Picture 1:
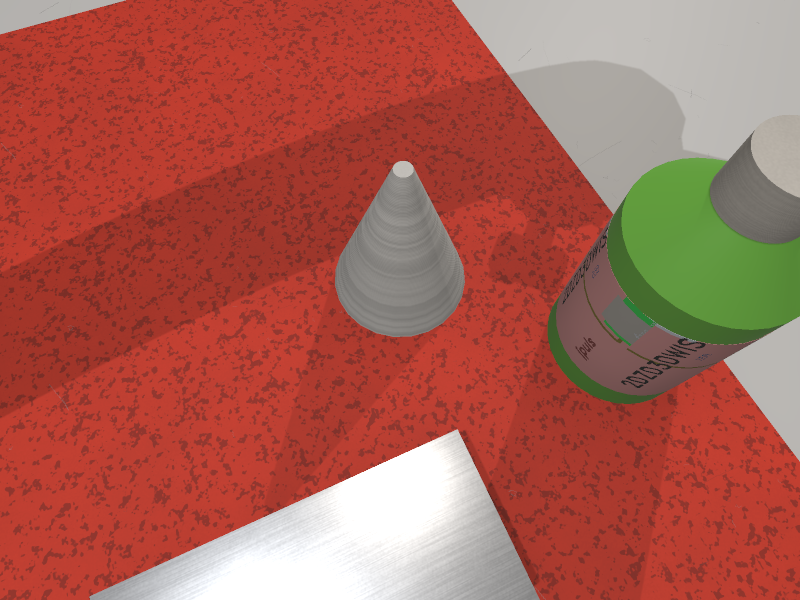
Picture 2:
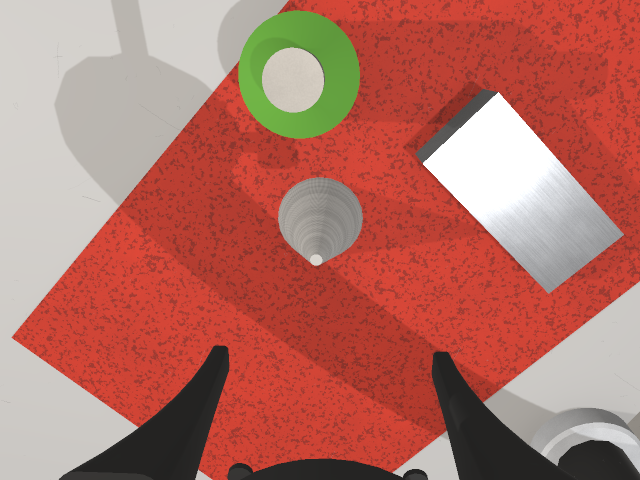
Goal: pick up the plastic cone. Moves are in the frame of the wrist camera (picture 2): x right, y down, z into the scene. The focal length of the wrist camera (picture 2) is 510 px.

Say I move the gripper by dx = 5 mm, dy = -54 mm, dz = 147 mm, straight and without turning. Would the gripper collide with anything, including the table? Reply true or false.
false

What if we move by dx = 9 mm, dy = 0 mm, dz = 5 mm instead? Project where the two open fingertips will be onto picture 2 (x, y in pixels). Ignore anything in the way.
(255, 354) and (453, 360)

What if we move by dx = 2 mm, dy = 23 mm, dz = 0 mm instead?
(234, 423) and (437, 429)

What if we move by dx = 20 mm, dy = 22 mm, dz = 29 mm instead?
(292, 395) and (467, 400)

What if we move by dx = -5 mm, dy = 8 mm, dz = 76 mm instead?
(245, 339) and (387, 342)
